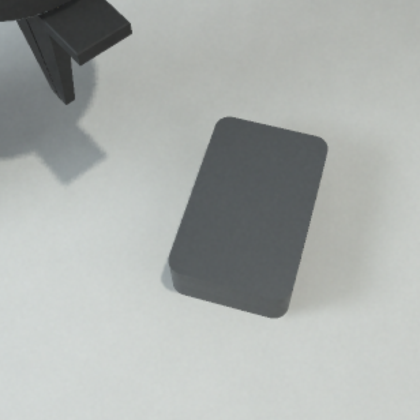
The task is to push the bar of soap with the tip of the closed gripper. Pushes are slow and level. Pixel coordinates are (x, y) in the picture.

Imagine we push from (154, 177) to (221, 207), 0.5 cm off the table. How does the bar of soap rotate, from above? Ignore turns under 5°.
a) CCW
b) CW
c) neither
c
